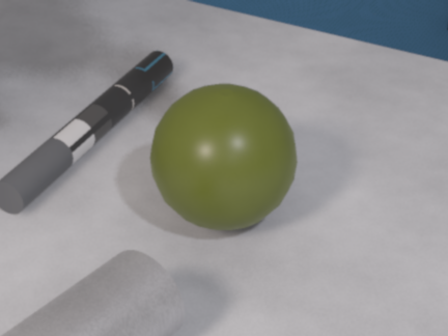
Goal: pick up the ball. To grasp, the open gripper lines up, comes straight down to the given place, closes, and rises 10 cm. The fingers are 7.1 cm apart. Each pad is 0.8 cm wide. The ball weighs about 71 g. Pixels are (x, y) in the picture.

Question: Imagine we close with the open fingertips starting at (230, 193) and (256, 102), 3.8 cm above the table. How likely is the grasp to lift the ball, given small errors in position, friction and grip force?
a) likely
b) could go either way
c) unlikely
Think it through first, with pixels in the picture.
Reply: Way in: clear.
The fingers overlap it by 2.2 cm from their tips.
Width at the pads: 5.7 cm
Once gripped, the pads press on it about 15° from head-on.
Weight: about 71 g
Center of mass: (223, 157), 0.9 cm horizontally from the middle of where it's gripped
The pads can hold that.
Answer: a
